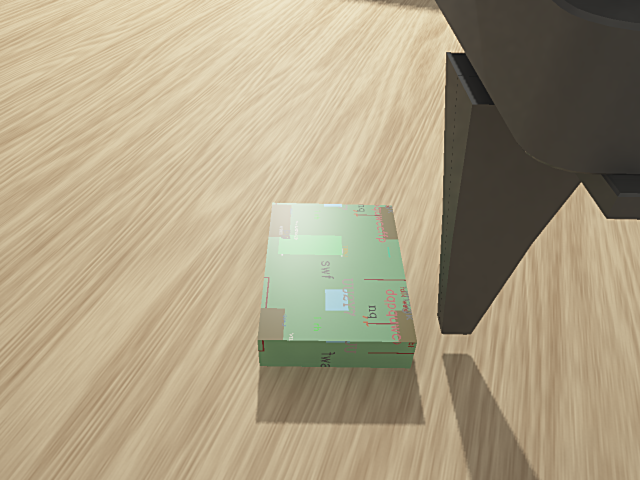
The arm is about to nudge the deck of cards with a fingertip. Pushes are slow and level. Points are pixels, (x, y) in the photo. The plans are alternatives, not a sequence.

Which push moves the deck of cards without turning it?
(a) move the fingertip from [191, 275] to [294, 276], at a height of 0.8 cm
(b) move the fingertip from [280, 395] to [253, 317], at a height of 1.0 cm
(a)

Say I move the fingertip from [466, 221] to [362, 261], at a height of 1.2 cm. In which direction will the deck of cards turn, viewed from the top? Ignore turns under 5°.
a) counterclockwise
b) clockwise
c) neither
c

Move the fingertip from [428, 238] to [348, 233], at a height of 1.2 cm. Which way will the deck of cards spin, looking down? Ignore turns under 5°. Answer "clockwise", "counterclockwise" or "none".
counterclockwise
